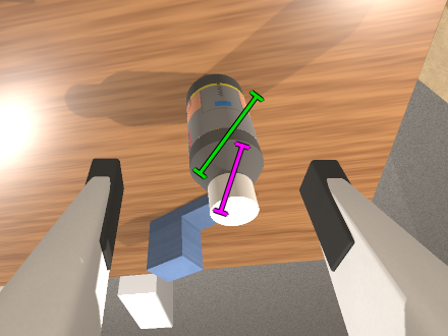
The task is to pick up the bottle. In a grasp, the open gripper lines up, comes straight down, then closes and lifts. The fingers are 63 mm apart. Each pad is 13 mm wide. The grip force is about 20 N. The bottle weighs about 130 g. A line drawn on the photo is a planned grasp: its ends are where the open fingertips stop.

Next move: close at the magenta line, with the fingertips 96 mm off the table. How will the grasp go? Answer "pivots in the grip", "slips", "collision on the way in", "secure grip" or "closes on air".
secure grip
